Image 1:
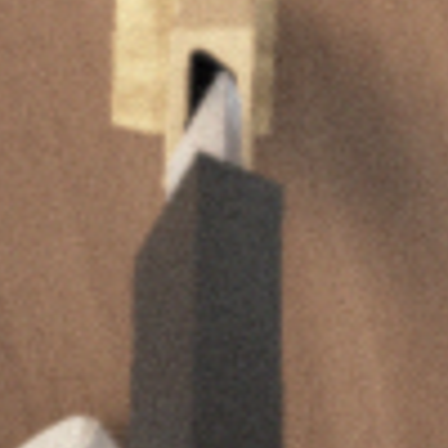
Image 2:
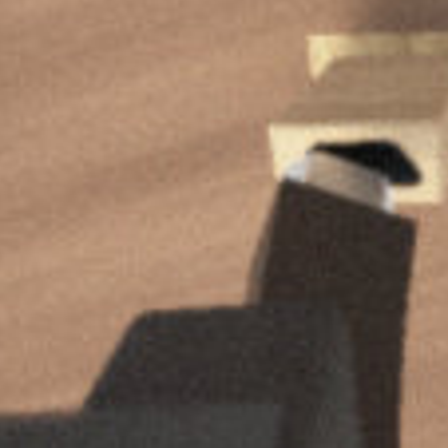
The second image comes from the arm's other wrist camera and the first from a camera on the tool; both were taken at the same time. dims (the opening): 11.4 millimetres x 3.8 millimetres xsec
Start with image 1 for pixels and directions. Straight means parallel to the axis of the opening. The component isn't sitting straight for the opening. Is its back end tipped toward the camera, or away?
Away
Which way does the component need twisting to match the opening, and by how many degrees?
Counterclockwise, 25°
